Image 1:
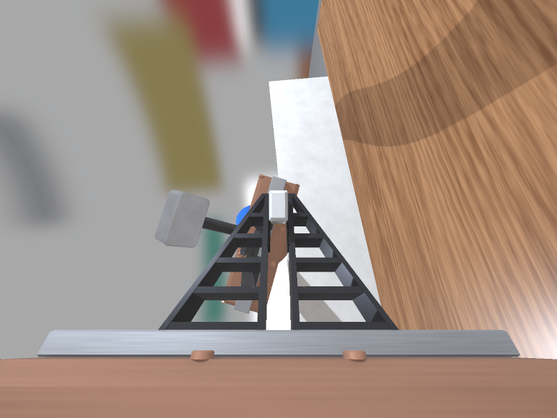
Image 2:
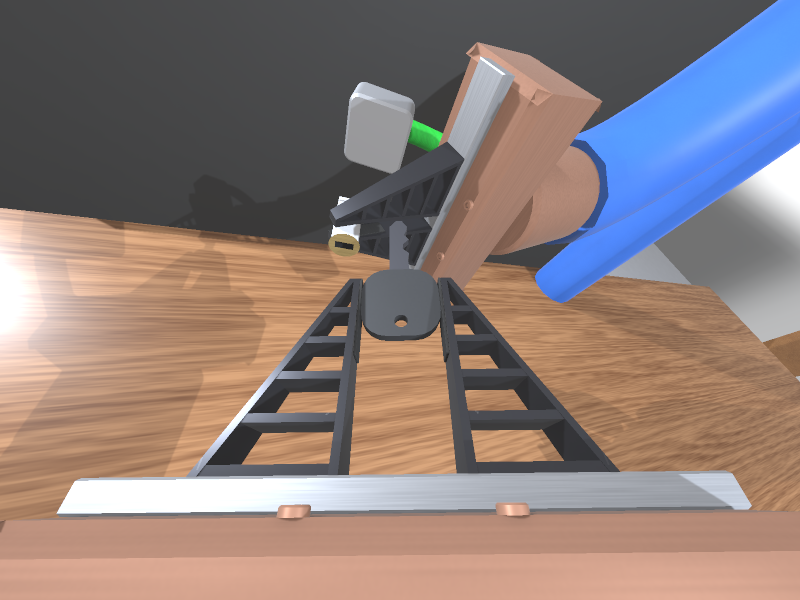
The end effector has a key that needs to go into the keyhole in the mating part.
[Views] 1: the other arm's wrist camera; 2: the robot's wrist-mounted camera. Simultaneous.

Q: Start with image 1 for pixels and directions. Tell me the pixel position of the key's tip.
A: [242, 249]
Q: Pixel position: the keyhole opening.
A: [278, 212]
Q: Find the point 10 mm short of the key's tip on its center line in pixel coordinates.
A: [247, 248]
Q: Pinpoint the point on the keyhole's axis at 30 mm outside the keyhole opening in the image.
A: [278, 216]
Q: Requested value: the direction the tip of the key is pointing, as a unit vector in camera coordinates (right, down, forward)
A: [-0.06, -0.14, -0.99]
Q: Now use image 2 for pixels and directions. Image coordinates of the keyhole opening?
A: [344, 245]
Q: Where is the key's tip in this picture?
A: [398, 223]
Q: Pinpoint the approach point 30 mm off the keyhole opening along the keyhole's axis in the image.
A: [335, 304]
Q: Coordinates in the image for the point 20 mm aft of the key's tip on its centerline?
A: [399, 264]
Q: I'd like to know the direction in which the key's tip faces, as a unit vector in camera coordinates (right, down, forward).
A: [-0.02, -0.85, 0.53]
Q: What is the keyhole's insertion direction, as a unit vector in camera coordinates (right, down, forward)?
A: [-0.01, -0.81, 0.58]
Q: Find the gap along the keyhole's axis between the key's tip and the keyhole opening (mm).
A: 1.6
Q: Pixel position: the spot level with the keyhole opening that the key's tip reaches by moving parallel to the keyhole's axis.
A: [398, 220]
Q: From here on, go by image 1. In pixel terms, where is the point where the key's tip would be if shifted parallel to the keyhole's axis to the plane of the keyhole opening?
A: [242, 250]
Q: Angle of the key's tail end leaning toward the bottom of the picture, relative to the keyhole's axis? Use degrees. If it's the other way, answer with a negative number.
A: 1.5
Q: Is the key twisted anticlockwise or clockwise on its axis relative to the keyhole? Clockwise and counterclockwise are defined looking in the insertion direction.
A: anticlockwise
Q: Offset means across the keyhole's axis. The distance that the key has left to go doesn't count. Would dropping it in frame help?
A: No
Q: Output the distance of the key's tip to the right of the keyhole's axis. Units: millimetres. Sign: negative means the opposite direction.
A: -17.9
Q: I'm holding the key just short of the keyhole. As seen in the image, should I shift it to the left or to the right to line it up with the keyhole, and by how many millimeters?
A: To the right, 17.9 mm
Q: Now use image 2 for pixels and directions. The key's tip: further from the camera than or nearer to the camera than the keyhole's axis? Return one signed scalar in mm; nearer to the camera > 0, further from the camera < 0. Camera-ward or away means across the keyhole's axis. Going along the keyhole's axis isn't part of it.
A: 15.6
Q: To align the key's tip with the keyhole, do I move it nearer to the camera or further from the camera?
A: further
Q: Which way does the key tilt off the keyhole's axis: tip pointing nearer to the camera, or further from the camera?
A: nearer
